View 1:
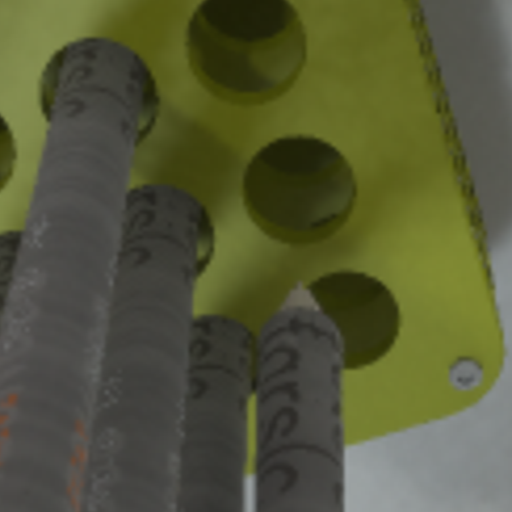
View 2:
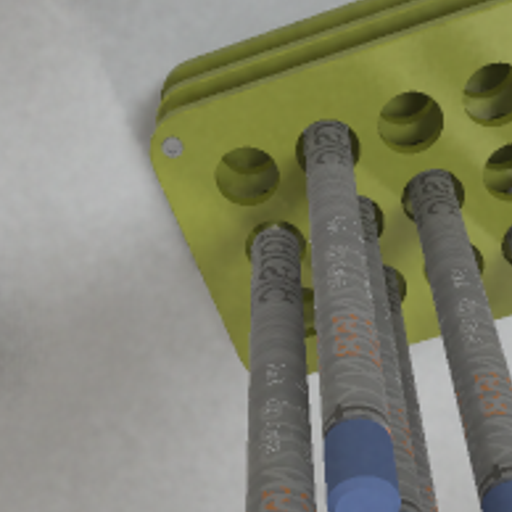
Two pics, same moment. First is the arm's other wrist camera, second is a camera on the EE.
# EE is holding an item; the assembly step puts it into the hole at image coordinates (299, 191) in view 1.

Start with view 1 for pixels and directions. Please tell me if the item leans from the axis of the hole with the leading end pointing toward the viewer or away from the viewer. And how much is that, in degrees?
toward, 5.1°

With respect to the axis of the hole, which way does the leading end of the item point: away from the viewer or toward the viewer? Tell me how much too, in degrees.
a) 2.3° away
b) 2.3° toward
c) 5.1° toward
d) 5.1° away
c

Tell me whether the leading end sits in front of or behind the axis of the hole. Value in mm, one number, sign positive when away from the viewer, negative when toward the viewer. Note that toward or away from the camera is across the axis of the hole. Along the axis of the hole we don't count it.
8

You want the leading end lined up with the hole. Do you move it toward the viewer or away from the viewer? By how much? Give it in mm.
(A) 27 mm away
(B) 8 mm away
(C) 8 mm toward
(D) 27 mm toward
C

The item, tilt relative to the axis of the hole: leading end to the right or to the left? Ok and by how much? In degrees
right, 0.4°

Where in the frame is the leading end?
x=300, y=284

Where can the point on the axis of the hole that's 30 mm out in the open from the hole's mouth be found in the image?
x=299, y=328

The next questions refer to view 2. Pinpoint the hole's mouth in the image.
x=275, y=247

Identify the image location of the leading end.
x=275, y=227

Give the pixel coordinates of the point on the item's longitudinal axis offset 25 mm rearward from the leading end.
x=276, y=281

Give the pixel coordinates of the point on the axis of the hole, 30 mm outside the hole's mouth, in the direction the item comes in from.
x=276, y=327

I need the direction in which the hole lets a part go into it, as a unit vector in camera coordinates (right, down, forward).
[-0.02, -0.59, 0.81]

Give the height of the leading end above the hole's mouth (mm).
6 mm

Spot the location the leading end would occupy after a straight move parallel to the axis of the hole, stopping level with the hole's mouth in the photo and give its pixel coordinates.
x=275, y=212

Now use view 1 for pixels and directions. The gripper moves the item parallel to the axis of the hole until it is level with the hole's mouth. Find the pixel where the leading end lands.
x=300, y=258
